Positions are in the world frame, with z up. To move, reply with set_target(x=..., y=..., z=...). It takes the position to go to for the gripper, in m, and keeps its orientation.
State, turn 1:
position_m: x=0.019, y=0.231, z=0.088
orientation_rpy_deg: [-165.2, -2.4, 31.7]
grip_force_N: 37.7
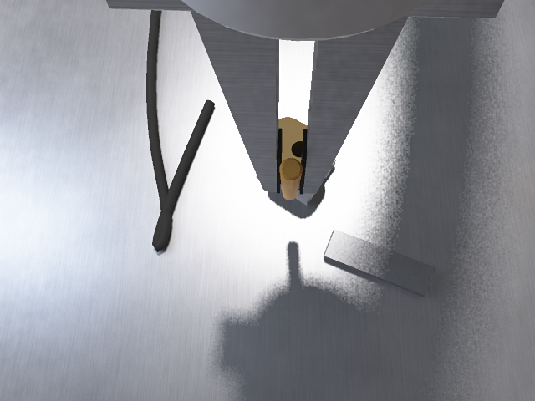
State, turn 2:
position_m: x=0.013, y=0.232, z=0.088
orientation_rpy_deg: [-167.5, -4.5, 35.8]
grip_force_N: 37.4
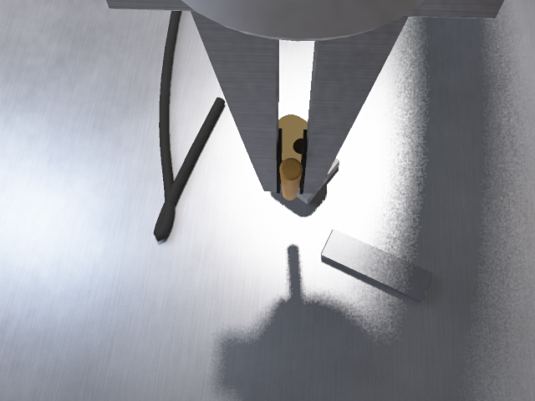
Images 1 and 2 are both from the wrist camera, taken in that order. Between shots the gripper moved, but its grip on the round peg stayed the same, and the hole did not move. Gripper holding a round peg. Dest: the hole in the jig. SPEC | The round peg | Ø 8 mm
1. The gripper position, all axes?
x=0.013, y=0.232, z=0.088

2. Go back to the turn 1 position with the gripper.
set_target(x=0.019, y=0.231, z=0.088)

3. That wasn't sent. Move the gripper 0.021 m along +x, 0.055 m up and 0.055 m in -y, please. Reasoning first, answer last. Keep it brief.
Now at x=0.013, y=0.232, z=0.088
Move by x=0.021, y=-0.055, z=0.055
x: 0.013 + 0.021 = 0.034
y: 0.232 - 0.055 = 0.177
z: 0.088 + 0.055 = 0.143
Final answer: set_target(x=0.034, y=0.177, z=0.143)
